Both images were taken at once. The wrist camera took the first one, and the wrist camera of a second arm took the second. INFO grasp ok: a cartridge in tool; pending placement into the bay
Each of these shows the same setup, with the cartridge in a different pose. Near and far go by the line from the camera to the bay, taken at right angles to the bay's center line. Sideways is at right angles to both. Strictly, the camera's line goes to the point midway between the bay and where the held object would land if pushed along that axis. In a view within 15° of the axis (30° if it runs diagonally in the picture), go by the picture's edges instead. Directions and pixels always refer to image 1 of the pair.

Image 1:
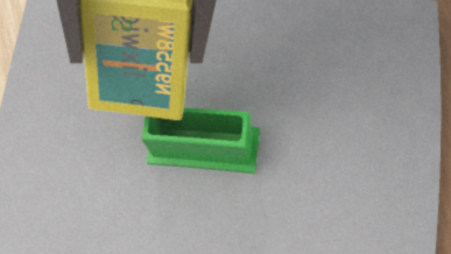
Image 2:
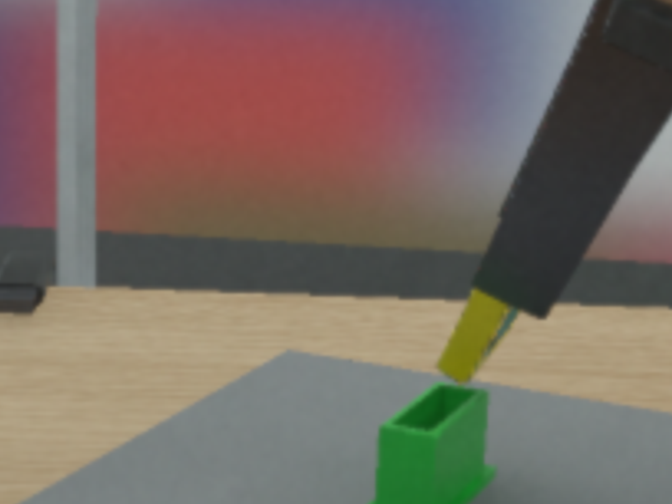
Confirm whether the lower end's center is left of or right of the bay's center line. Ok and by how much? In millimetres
Left, 12.7 mm

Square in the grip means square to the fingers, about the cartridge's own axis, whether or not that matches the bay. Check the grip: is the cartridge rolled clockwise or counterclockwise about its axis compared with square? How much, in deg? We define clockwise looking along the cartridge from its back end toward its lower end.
Clockwise, 11°

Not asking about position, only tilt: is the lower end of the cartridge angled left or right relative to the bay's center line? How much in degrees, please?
Left, 21°

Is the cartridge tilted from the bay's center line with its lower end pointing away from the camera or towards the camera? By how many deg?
Towards, 16°

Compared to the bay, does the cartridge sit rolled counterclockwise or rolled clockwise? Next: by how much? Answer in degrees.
Counterclockwise, 1°

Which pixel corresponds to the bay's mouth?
(194, 125)

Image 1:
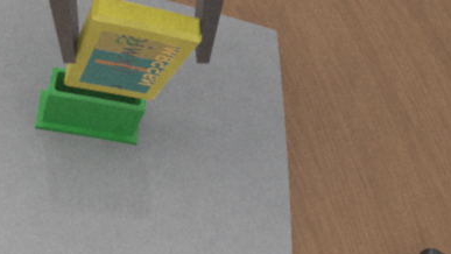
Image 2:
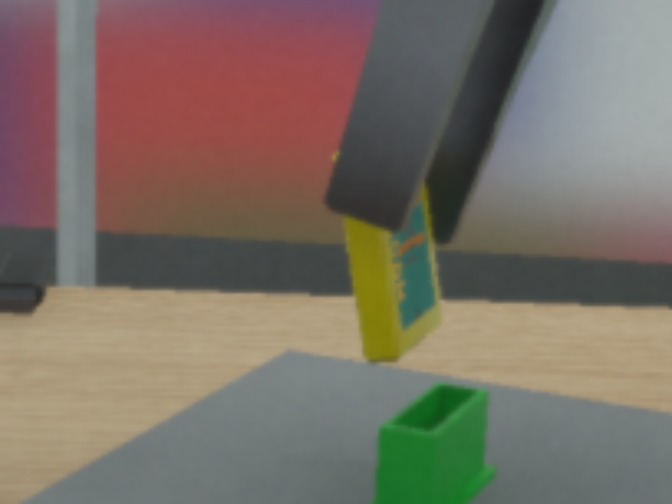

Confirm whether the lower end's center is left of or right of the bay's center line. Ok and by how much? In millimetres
Right, 2.5 mm

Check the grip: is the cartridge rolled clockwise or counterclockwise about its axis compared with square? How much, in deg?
Clockwise, 5°

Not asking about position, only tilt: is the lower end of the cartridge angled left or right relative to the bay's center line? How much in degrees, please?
Left, 4°

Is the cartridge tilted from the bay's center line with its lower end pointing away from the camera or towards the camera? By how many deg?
Away, 10°

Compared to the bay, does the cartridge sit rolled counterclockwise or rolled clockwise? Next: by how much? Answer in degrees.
Counterclockwise, 2°

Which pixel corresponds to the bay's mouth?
(99, 87)

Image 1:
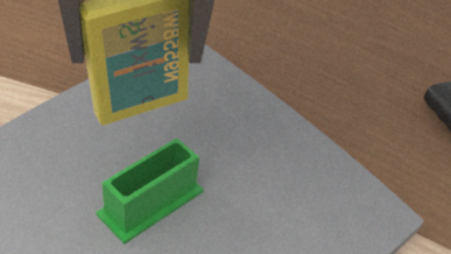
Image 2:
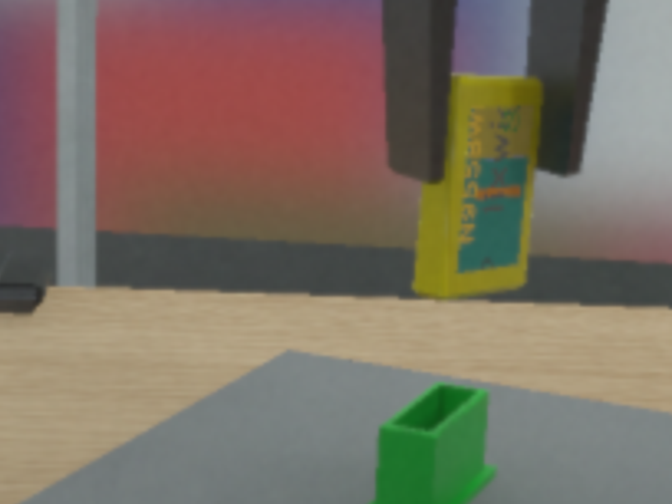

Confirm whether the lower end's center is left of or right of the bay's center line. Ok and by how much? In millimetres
Left, 3.4 mm

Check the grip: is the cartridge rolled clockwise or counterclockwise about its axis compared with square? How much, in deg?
Counterclockwise, 21°

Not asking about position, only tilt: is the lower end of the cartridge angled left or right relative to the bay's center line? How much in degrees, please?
Right, 3°

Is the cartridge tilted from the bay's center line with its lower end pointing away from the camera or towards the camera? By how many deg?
Away, 2°

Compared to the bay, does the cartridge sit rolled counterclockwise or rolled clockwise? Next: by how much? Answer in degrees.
Clockwise, 17°

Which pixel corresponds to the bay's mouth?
(151, 168)

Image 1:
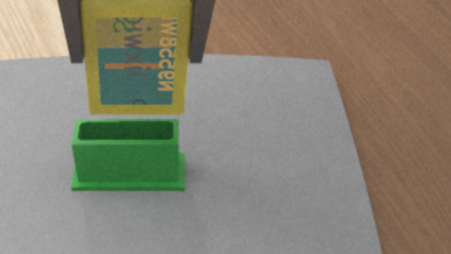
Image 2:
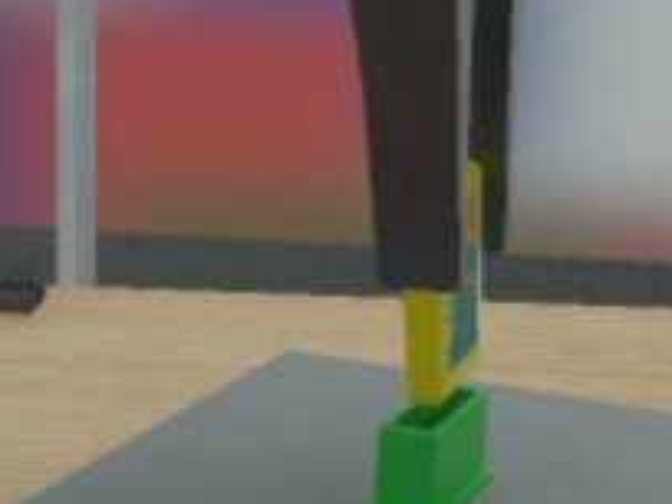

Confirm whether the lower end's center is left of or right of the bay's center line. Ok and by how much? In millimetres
Right, 3.4 mm

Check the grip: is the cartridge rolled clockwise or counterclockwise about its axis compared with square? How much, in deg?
0°

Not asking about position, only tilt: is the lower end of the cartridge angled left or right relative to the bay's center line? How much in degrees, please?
Left, 2°

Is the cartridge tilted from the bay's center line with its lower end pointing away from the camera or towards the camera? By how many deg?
Away, 4°

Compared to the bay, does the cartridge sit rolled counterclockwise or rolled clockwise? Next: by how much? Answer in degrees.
Counterclockwise, 2°

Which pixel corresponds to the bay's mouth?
(125, 130)

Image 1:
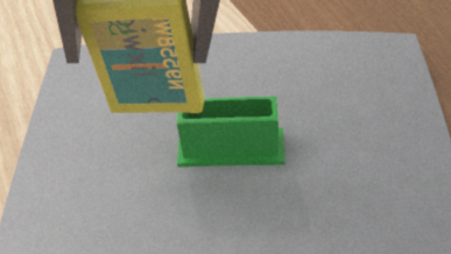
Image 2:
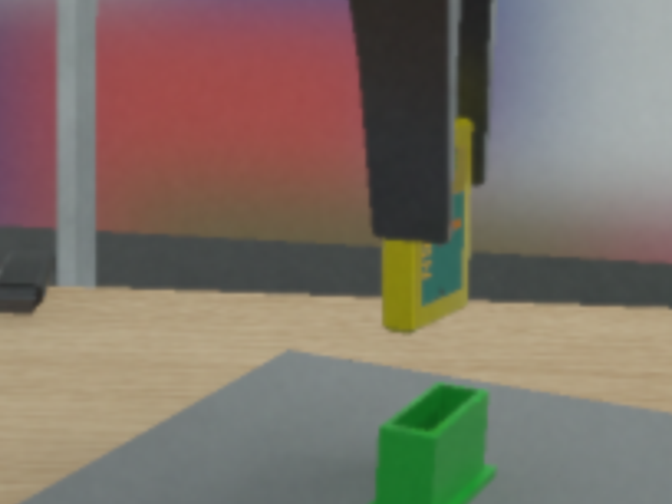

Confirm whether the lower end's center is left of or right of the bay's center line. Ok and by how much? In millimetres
Left, 19.8 mm

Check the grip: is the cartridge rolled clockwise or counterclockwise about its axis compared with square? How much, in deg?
Clockwise, 11°

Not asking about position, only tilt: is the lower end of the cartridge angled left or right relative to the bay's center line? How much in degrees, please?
Right, 1°

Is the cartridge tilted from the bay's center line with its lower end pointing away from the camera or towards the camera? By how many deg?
Away, 2°

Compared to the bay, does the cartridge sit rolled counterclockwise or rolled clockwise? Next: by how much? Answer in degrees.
Clockwise, 5°

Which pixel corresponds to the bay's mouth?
(227, 108)

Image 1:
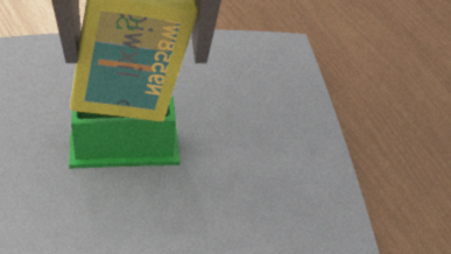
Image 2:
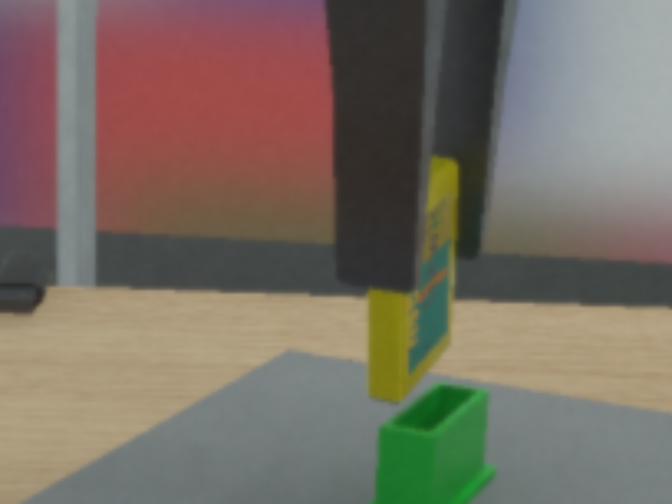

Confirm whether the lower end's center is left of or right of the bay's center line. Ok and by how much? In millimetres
Left, 1.8 mm

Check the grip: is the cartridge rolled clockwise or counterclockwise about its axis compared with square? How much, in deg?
Counterclockwise, 1°

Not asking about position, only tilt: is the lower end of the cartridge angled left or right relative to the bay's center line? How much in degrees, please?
Left, 11°

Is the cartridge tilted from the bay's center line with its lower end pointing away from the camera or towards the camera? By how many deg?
Towards, 2°

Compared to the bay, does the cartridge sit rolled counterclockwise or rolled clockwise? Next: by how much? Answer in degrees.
Clockwise, 1°

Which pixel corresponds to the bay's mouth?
(123, 108)
